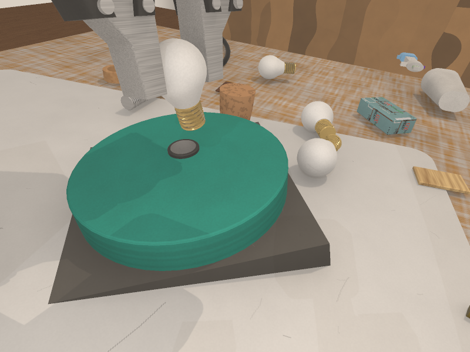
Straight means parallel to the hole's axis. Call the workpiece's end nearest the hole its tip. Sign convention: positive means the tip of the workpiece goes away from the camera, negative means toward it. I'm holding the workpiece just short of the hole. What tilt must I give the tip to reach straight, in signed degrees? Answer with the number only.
-7
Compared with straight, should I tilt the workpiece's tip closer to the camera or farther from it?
Closer to the camera.
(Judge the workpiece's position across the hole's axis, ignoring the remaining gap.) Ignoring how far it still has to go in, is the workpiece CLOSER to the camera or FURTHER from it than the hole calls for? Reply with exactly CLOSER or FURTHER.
CLOSER
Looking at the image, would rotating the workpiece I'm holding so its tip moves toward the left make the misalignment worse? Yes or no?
No
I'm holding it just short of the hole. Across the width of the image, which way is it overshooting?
To the right.
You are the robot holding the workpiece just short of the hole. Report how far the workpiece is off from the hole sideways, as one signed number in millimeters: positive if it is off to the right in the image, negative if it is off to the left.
+6.7 mm
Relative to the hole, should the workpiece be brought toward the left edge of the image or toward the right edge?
It should be brought toward the left edge.
